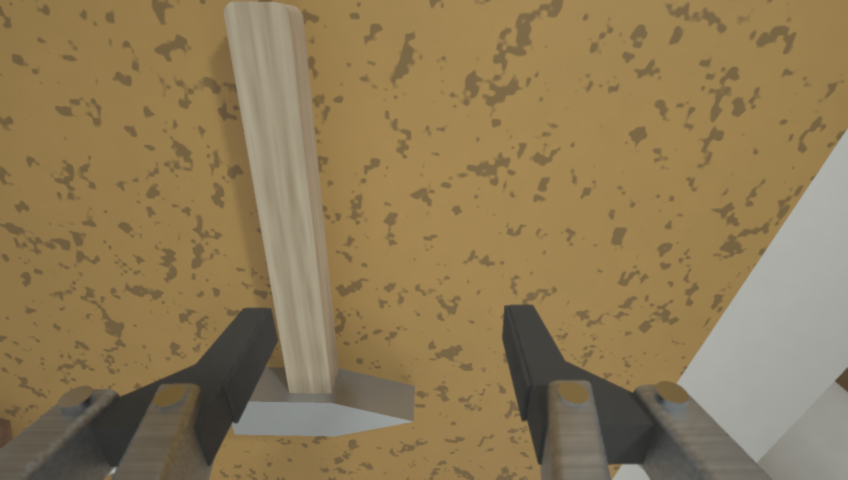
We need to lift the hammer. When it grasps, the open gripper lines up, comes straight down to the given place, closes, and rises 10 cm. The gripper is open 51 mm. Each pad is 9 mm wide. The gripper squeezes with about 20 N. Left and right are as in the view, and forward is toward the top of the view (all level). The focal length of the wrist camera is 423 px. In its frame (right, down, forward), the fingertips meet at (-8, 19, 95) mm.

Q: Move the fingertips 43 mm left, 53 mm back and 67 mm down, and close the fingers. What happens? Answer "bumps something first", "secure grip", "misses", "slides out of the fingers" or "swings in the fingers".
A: secure grip

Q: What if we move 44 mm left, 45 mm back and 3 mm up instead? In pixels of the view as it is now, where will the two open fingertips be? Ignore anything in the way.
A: (133, 466) and (323, 465)

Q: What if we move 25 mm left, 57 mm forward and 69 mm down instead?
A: (238, 39) and (401, 35)

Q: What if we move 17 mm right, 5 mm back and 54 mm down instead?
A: (376, 239) and (525, 237)

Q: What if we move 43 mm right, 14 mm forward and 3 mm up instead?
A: (469, 279) and (724, 276)

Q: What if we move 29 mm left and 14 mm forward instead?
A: (126, 270) and (367, 267)

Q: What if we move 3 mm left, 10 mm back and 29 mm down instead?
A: (302, 290) and (474, 288)

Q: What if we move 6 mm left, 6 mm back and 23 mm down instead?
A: (284, 290) and (466, 288)

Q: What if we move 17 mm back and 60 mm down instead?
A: (335, 259) and (473, 257)
